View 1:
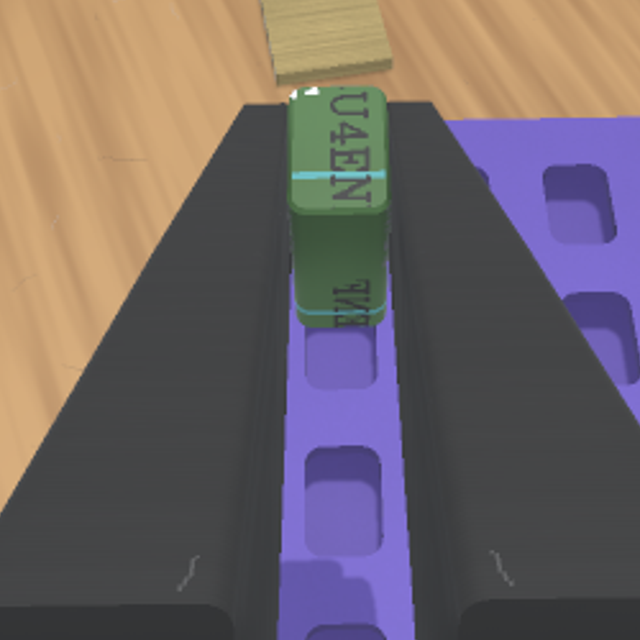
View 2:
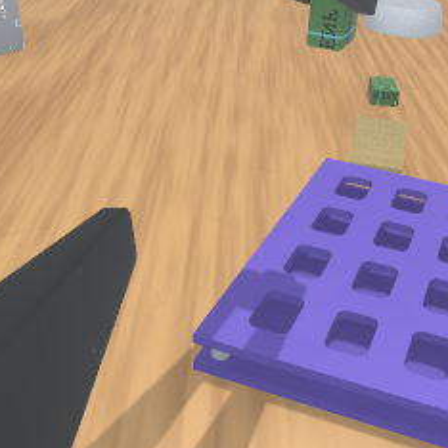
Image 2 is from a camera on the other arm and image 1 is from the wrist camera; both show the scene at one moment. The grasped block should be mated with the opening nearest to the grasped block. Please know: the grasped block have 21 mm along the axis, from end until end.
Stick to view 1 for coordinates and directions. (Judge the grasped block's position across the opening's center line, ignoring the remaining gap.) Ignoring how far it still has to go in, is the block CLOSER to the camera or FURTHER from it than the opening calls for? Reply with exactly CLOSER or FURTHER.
CLOSER

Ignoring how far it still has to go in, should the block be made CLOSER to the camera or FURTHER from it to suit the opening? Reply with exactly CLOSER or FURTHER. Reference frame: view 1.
FURTHER

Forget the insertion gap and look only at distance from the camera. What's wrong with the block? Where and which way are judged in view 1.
Too close to the camera.
